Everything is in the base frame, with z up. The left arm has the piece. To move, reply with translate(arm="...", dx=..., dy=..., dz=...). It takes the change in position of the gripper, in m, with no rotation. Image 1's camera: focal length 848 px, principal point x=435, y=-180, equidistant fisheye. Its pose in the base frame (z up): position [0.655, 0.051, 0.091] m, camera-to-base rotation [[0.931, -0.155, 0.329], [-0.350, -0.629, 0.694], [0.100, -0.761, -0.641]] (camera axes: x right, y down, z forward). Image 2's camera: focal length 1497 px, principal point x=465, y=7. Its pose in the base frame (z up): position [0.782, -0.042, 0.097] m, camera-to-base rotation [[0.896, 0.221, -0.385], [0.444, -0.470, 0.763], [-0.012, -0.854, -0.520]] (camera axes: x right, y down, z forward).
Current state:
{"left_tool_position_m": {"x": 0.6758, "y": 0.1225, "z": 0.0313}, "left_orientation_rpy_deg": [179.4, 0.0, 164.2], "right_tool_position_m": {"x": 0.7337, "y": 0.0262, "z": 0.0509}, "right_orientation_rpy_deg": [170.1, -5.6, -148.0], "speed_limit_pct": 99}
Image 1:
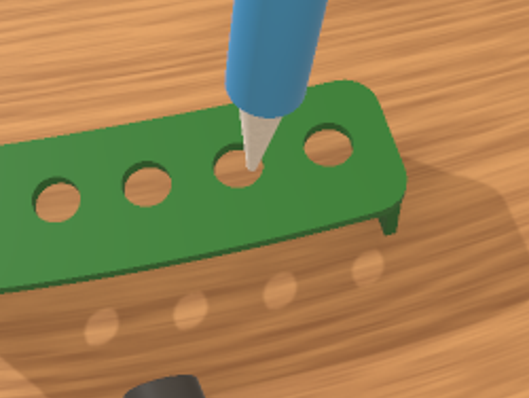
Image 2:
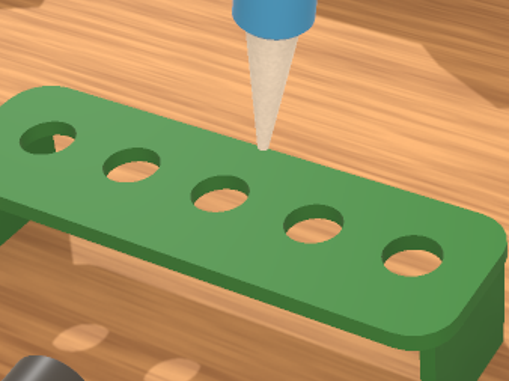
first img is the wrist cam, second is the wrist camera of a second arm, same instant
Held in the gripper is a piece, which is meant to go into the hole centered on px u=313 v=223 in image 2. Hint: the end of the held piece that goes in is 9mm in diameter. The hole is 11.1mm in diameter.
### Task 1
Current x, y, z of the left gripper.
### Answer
{"x": 0.6758, "y": 0.1225, "z": 0.0313}
